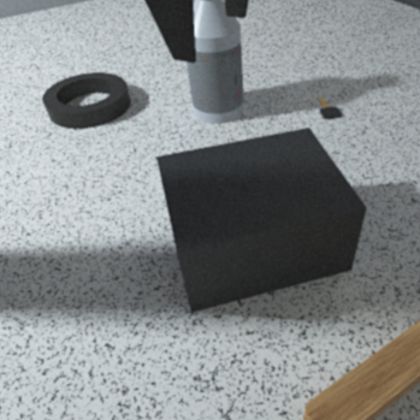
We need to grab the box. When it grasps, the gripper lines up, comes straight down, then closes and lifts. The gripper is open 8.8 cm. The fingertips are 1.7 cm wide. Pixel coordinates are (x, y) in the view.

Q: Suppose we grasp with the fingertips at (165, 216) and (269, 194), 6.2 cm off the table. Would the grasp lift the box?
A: No.
